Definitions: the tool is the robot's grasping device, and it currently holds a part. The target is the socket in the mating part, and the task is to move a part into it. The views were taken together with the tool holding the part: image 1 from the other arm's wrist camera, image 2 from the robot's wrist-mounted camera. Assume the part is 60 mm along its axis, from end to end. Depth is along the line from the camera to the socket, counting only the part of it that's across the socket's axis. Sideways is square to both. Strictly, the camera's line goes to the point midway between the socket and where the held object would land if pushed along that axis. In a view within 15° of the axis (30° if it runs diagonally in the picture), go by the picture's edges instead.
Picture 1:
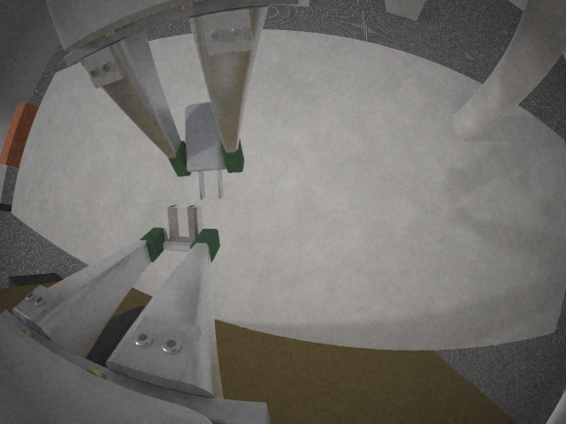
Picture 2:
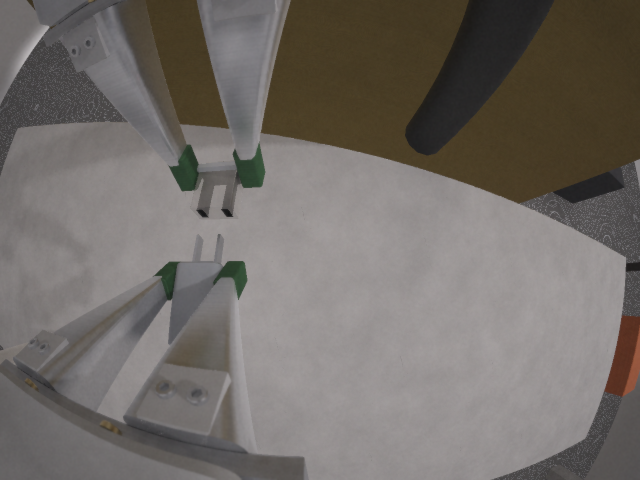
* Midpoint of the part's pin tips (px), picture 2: [210, 236]
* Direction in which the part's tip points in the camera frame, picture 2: [-0.02, -0.90, 0.43]
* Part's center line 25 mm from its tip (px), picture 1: [209, 159]
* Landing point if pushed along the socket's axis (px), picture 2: [211, 232]
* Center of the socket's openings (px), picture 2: [214, 213]
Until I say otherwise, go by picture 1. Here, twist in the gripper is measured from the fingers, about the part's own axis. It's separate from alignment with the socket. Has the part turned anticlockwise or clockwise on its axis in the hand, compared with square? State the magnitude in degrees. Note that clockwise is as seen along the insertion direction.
0°
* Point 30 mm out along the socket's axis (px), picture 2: [205, 277]
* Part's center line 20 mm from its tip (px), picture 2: [205, 271]
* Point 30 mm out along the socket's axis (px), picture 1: [180, 153]
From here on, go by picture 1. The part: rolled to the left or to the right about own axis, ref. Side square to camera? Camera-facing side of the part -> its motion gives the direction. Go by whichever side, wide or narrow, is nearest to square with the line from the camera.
Left
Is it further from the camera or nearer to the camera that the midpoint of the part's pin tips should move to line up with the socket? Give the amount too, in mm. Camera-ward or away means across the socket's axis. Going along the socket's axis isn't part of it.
17.1 mm nearer
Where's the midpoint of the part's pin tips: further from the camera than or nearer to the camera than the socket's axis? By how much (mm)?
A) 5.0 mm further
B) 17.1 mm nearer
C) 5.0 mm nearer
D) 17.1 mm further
D
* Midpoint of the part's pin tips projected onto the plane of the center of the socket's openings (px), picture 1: [212, 202]
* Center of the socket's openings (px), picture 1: [181, 206]
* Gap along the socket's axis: 2.4 mm
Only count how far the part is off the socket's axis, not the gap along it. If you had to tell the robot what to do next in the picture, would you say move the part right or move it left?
I'd say move it left.
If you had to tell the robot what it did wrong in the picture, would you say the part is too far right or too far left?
I'd say it's too far right.
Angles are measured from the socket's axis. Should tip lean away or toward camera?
toward
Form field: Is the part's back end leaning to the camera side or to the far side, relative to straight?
The back end leans 4° to the camera side.
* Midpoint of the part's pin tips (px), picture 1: [212, 198]
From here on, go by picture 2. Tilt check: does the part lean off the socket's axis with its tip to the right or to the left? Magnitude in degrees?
0°
